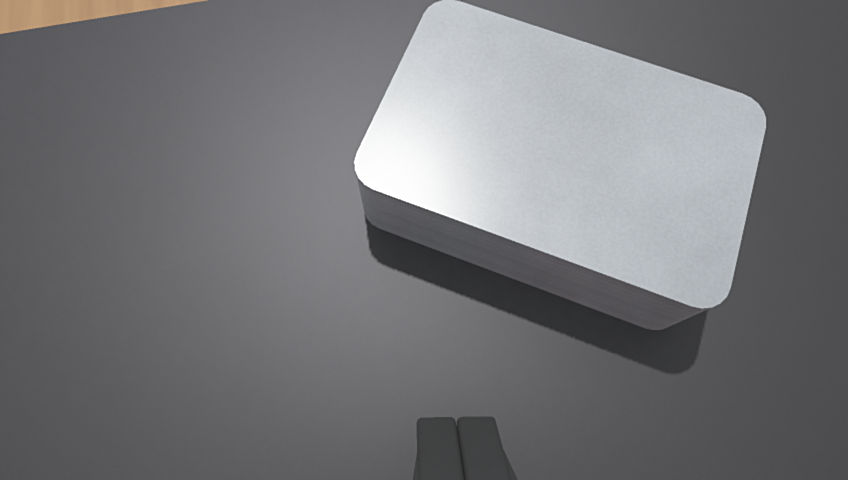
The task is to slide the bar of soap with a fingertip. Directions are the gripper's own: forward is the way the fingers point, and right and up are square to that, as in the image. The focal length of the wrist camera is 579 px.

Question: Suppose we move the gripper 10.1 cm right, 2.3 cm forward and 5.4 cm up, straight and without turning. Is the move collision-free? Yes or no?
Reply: No
